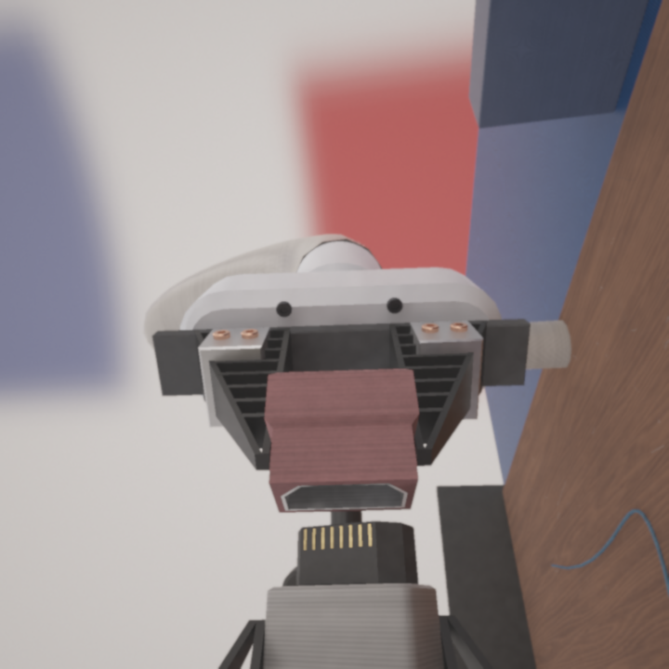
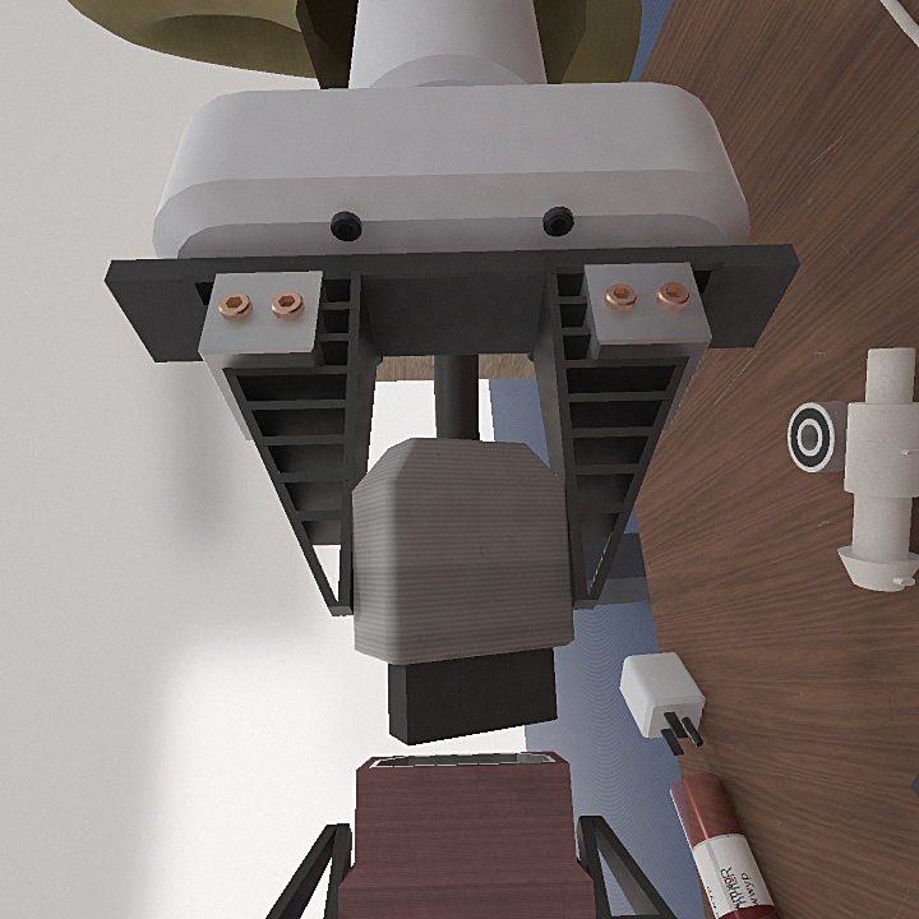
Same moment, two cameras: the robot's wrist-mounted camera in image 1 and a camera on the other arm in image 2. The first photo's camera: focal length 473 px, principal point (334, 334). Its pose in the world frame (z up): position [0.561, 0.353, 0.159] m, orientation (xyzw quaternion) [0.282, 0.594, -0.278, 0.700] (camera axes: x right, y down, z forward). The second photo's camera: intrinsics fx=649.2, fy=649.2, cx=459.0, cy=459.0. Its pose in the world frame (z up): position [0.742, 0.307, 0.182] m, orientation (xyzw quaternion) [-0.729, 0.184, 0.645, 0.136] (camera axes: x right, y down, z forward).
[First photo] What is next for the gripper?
Tilt the held power plug's back end 10° toward the viewer, pivoting on its tip. Turn it 27° clockwise, as seen from its back end. Move the held power plug 0.8 mm to the left and 3.1 mm toward the viewer. Then guide it straight in.
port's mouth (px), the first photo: (344, 497)
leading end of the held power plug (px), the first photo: (349, 527)
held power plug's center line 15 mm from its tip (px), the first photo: (351, 619)
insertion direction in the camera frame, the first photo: [-0.01, -0.77, 0.64]
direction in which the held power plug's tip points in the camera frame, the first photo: [-0.01, -0.87, 0.49]
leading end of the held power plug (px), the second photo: (468, 724)
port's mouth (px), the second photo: (462, 759)
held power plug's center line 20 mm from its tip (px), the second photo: (462, 573)
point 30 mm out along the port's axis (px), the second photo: (456, 542)
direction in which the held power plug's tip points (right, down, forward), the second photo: [0.04, 0.99, -0.15]
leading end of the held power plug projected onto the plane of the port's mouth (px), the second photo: (469, 762)
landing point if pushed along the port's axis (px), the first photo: (348, 503)
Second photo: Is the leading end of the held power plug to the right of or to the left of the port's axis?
right
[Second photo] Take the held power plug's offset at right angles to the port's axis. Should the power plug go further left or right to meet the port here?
left
